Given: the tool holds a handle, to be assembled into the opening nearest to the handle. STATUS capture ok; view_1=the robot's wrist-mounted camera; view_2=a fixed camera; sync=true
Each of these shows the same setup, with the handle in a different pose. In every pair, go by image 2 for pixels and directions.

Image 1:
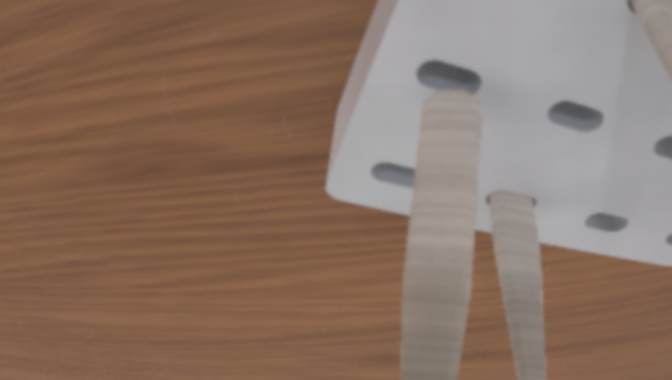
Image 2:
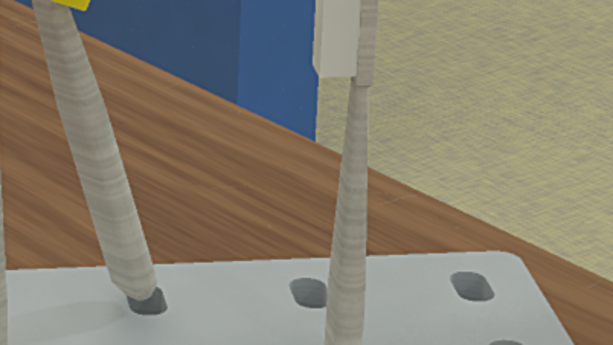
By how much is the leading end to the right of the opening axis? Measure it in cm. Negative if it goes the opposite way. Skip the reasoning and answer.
-0.23

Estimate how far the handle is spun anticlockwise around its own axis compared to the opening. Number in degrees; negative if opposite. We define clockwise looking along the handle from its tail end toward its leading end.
+28

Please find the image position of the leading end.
(137, 293)

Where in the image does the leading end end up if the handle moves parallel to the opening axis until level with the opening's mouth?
(137, 303)

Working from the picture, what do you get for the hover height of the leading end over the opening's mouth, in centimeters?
0.32

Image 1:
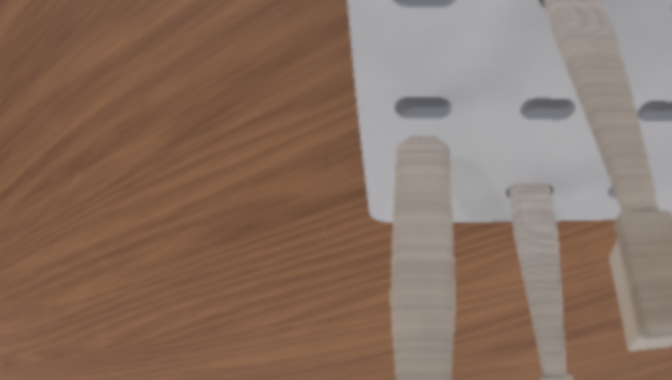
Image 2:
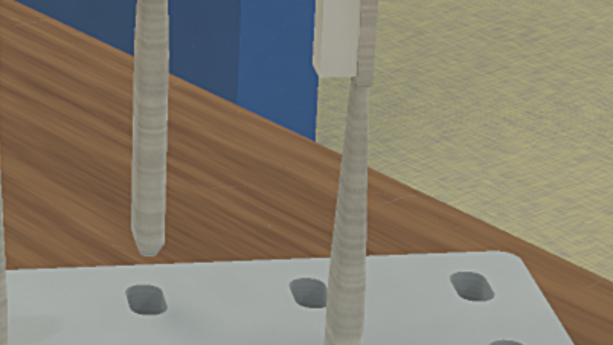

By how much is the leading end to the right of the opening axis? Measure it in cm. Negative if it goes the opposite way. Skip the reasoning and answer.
0.00

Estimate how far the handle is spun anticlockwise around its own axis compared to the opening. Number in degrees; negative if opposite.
0

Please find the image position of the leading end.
(147, 248)

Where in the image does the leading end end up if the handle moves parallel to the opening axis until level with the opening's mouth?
(146, 299)

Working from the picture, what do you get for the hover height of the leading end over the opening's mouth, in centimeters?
1.51
